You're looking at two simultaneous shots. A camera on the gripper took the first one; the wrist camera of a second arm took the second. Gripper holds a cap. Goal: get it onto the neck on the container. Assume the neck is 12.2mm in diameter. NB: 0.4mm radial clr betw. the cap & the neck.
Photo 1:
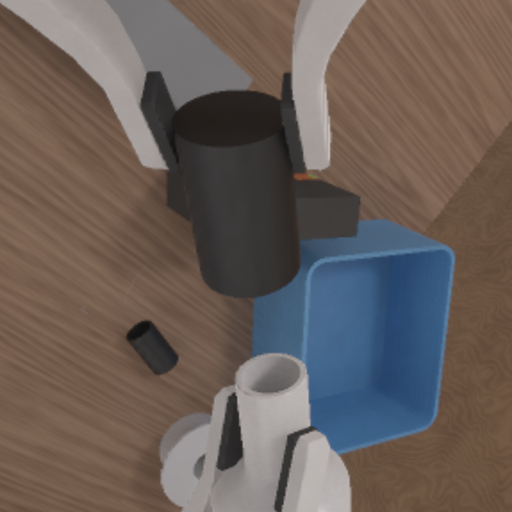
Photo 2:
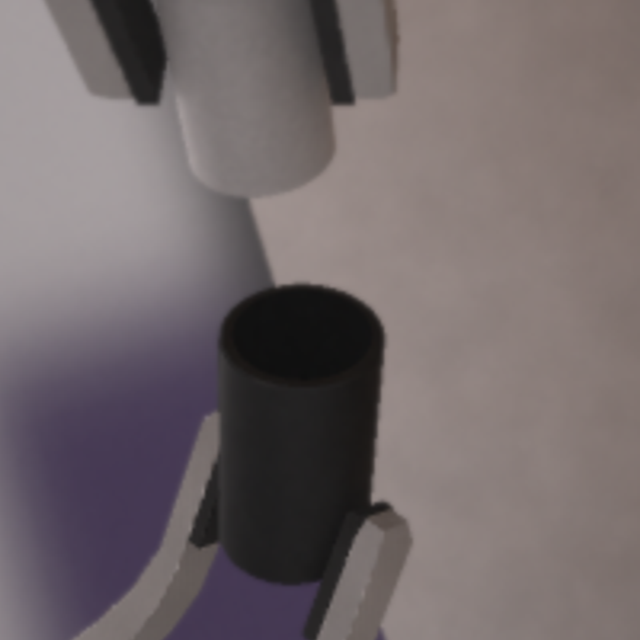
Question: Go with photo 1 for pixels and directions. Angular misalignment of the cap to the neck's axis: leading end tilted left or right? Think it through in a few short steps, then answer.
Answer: Leading end at [251, 265]
20 mm back along its center line: [236, 157]
If it were straight, that would be at [239, 145]
The difference has a component of 3.9 px left
At about 7.18 px/mm, that's 3.9 / 7.18 = 0.5 mm
Its back end leans asin(0.5 / 20) = 1° that way, so its leading end points right
So: Right

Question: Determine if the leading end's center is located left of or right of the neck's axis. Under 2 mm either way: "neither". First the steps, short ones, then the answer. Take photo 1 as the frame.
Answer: Leading end at [251, 265], neck at [271, 374]
Gap along the axis ≈ 21.4 mm
Pushed straight on, it lands at [261, 374]
Its miss has a component of 9.2 px left
Scale that way ≈ 5.96 px/mm
Offset = 9.2 / 5.96 = 1.5 mm
So: neither

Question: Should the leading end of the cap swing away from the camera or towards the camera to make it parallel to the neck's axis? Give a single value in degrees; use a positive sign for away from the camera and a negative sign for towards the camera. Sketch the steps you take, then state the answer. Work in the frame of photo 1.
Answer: If it were straight, the cap would be seen about 60° from end-on
It's seen about 50° from end-on
Its back end leans 60 - 50 = 10° towards the camera, so its leading end points away from the camera
So: -10
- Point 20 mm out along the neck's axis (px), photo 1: [262, 273]
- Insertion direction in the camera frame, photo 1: [-0.01, 0.88, 0.48]
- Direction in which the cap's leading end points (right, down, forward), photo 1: [-0.01, 0.78, 0.63]
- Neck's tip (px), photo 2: [263, 151]
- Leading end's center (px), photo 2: [302, 333]
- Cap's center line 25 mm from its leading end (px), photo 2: [294, 516]
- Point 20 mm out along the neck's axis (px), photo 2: [290, 314]
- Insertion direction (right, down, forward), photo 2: [0.00, -0.76, -0.66]
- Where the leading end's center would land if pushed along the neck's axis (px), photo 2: [275, 159]

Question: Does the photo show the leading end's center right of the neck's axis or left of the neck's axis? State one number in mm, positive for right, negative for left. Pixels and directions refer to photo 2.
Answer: 0.9

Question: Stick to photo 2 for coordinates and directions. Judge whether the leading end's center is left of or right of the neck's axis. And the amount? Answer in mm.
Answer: Right, 0.9 mm

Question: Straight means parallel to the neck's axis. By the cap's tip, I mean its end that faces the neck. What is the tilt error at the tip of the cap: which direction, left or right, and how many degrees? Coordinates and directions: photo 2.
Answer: Right, 9°

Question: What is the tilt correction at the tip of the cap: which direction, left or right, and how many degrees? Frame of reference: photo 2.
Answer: Left, 9°
